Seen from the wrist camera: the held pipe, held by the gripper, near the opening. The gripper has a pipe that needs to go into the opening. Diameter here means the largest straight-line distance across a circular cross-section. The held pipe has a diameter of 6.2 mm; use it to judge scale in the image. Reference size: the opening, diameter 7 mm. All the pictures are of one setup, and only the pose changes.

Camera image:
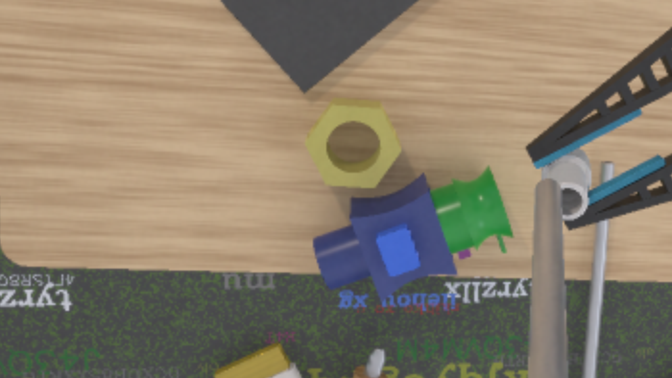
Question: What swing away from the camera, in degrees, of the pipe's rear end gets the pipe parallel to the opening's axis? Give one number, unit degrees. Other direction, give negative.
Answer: 0
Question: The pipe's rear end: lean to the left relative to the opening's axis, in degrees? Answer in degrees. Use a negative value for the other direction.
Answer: 0
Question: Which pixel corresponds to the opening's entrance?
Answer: (567, 201)

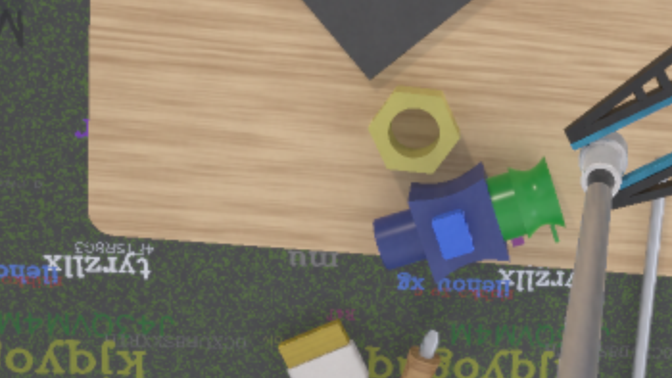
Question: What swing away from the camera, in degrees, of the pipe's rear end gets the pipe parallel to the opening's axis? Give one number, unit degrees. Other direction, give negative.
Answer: 0
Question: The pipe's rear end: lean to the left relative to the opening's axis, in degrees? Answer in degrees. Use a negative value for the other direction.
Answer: 0
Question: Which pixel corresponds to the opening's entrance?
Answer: (600, 182)

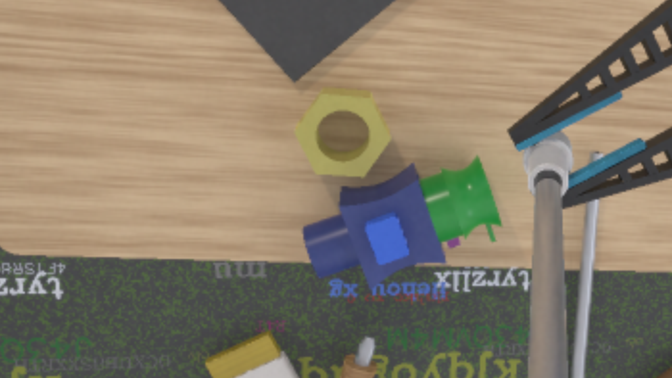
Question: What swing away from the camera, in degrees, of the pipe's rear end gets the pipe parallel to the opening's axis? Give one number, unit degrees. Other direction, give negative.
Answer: 0
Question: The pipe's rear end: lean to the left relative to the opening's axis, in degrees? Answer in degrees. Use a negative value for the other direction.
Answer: 0
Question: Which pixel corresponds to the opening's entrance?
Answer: (548, 183)

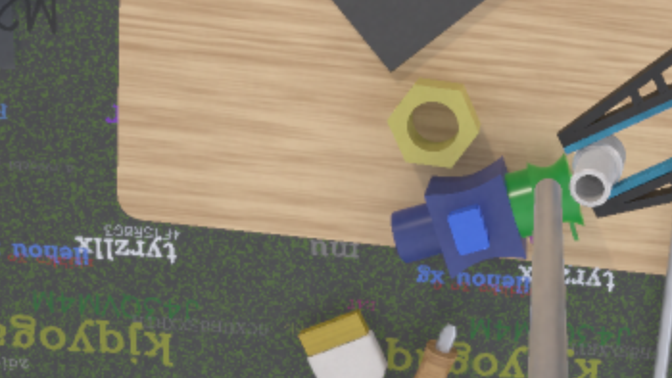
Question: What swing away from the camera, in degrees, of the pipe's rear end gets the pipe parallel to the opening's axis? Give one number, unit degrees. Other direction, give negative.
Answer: 4
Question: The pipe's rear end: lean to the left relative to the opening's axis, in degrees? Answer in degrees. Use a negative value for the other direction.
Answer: -9
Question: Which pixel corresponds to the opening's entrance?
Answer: (589, 188)

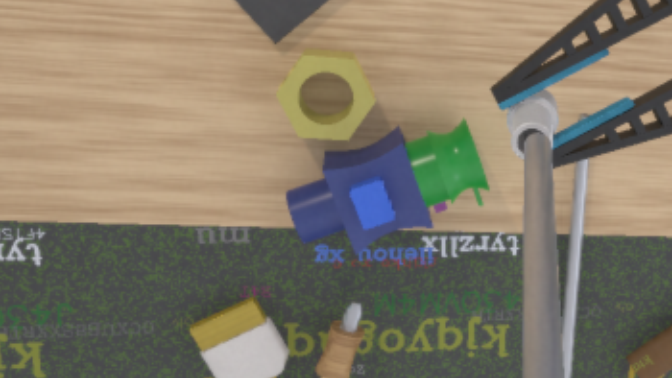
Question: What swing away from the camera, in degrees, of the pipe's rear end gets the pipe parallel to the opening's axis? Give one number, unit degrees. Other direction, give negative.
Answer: -4
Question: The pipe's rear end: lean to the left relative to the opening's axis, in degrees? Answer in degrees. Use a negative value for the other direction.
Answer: -1
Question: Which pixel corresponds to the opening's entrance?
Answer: (531, 142)

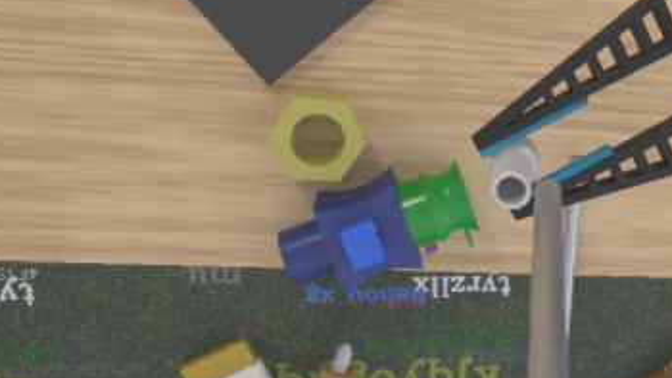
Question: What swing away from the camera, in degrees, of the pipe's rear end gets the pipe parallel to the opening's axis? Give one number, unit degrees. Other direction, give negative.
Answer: 0
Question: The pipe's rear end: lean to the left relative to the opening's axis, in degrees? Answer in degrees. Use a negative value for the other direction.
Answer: 0
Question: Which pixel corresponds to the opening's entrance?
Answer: (511, 190)

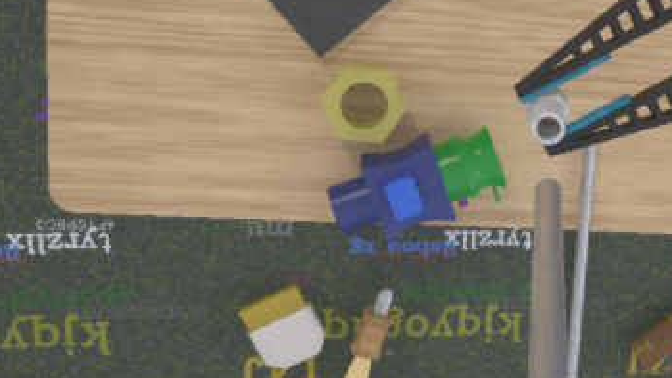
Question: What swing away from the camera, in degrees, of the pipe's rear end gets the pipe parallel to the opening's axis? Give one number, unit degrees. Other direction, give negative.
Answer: 0
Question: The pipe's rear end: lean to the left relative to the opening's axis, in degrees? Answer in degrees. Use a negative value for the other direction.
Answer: 0
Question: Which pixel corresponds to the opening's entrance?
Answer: (548, 128)
